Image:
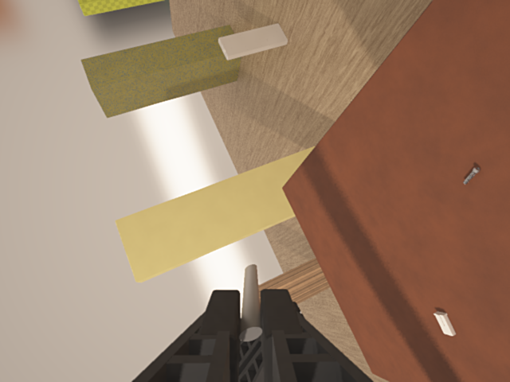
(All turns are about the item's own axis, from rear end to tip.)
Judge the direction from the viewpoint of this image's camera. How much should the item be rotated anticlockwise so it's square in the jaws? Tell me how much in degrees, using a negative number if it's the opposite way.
-21
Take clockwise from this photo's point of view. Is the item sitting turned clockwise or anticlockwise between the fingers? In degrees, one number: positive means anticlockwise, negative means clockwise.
+21
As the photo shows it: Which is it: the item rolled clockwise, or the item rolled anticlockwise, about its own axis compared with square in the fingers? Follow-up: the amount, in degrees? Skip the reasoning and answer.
21° anticlockwise
